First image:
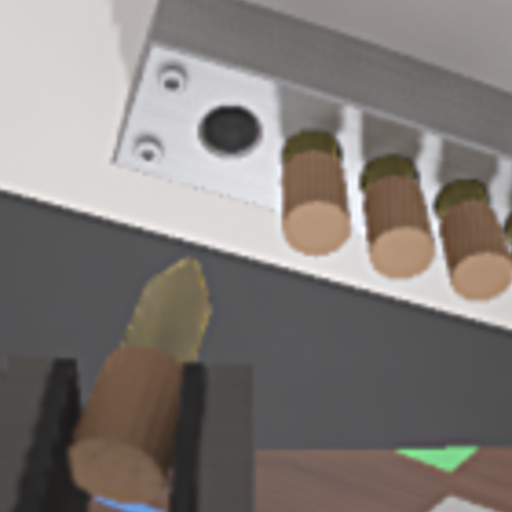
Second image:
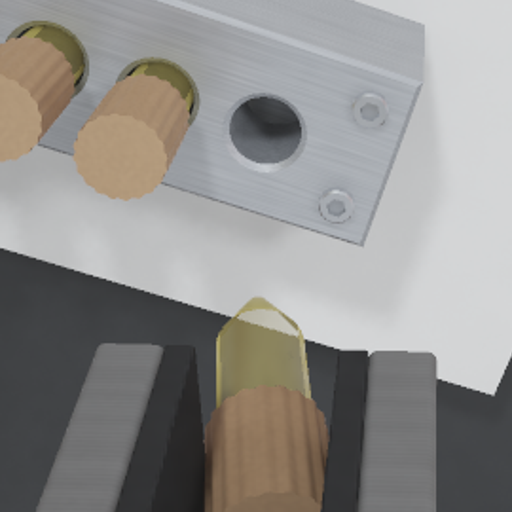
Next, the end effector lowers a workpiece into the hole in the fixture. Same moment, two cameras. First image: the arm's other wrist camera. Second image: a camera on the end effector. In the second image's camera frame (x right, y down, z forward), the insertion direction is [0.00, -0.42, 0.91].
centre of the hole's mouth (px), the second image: (264, 133)
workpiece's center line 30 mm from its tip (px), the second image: (270, 493)
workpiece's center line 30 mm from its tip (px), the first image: (130, 429)
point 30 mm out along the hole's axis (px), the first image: (224, 243)
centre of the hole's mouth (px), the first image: (230, 132)
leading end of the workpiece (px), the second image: (257, 305)
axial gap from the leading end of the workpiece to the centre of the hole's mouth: 39.4 mm
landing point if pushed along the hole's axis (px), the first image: (205, 111)
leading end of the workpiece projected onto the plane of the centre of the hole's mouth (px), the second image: (296, 161)
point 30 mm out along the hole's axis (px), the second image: (230, 231)
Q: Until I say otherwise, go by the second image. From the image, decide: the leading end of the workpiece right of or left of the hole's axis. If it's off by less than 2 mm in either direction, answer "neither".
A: right
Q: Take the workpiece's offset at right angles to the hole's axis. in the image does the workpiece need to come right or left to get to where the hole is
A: left
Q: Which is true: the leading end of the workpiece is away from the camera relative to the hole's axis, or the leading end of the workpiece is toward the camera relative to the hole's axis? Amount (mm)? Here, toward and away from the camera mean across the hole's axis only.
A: away, 2.5 mm
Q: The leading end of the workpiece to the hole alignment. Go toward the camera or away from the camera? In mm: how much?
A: toward, 2.5 mm
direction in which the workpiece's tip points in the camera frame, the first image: [0.17, -0.59, 0.79]
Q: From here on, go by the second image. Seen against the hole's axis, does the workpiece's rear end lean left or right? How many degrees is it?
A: right, 9.7°
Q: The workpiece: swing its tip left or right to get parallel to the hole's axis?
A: right
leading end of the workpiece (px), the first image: (190, 264)
